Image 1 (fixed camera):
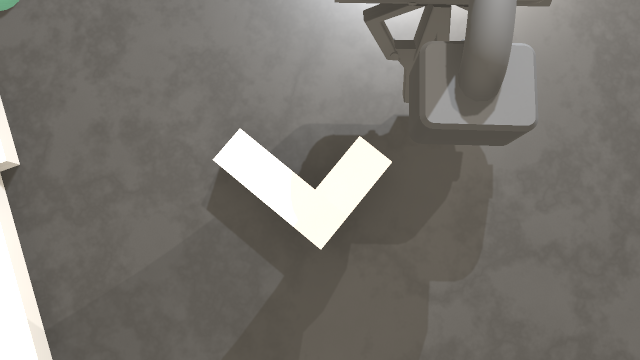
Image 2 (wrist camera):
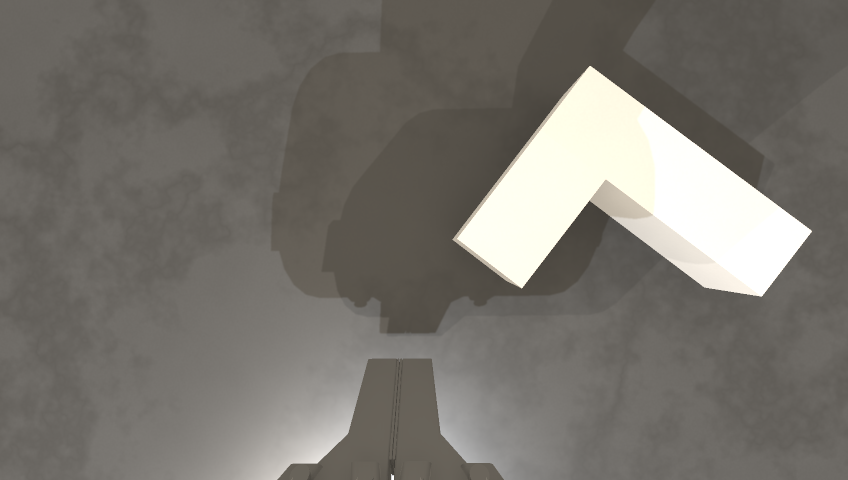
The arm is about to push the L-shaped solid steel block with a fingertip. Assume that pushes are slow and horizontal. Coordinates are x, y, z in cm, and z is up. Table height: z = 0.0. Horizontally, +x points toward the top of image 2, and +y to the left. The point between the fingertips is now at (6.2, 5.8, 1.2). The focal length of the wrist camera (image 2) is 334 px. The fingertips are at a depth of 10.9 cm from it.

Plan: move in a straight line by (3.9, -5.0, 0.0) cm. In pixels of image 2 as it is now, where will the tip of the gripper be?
(553, 247)

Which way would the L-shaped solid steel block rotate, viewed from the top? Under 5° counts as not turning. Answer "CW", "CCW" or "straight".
straight
